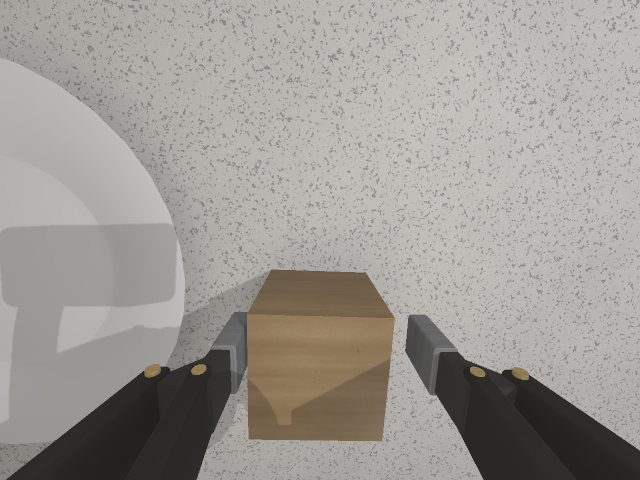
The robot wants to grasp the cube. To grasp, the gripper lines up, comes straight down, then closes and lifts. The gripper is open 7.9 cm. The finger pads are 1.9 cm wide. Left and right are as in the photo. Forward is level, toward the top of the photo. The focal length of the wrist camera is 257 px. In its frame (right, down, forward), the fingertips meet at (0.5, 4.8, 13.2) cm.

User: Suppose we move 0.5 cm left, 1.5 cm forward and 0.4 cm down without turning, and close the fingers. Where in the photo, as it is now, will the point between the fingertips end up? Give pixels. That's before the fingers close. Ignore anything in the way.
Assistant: (320, 301)

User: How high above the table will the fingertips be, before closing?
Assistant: 4.0 cm

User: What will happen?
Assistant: It's held firmly, and lifts cleanly.

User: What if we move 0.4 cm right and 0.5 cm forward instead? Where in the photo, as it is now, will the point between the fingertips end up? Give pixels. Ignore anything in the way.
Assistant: (337, 322)

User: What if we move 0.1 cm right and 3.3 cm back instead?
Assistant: (332, 388)

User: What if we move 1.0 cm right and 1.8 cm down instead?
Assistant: (345, 315)

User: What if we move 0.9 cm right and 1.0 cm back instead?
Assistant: (347, 350)
